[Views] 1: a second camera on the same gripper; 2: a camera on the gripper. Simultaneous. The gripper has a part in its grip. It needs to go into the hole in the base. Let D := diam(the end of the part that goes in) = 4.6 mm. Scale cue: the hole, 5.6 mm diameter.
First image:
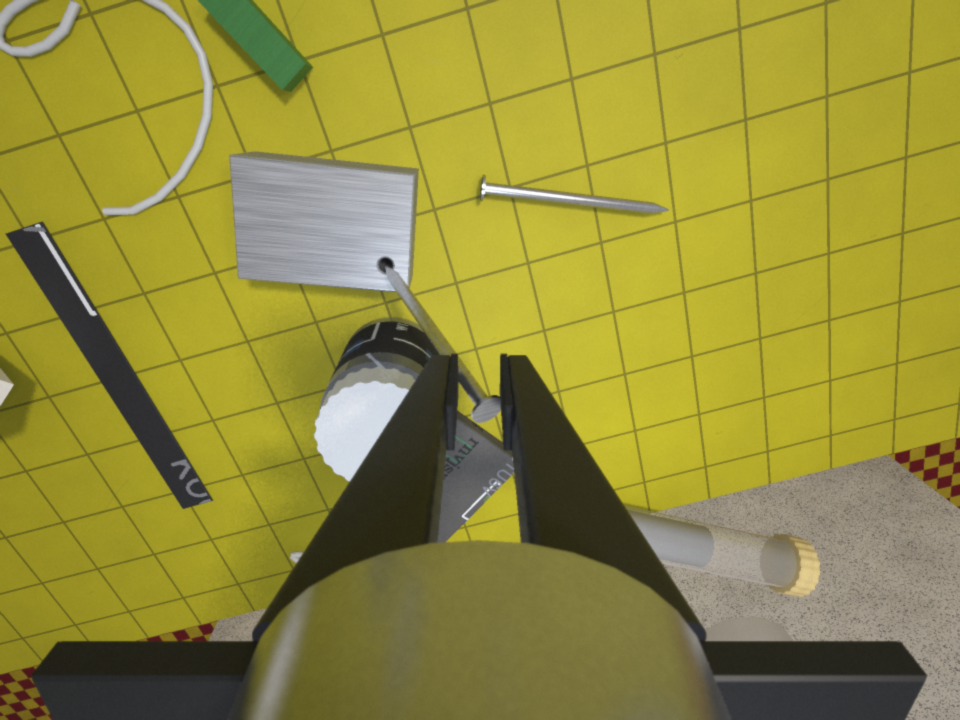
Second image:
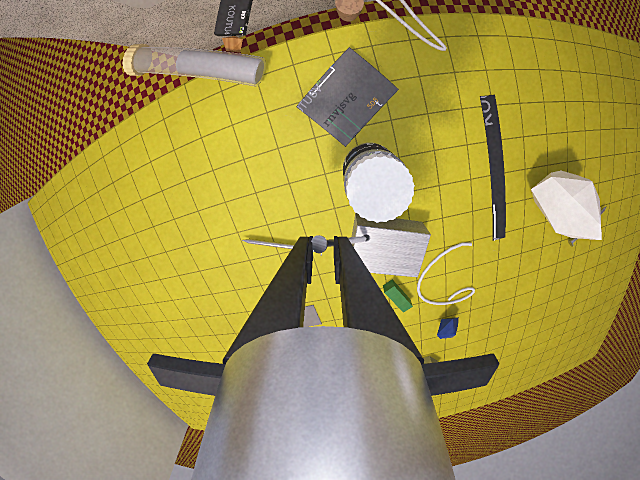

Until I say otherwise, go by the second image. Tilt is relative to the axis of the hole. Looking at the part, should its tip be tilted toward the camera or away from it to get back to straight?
toward

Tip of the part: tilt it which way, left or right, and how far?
20° to the left

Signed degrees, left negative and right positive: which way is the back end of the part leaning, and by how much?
-20°

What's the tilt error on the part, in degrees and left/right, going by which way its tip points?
20° right
